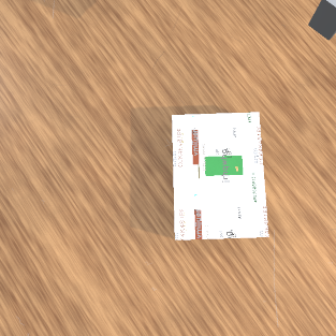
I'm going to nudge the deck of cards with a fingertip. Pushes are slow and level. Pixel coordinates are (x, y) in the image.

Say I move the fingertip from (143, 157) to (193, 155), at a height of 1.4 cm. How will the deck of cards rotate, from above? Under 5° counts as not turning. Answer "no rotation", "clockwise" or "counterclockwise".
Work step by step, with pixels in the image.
In the image, it goes mostly right.
The center of mass is at (217, 176).
The push's line passes above the center of mass.
Pushing right, above the center of mass, turns it clockwise.
Answer: clockwise
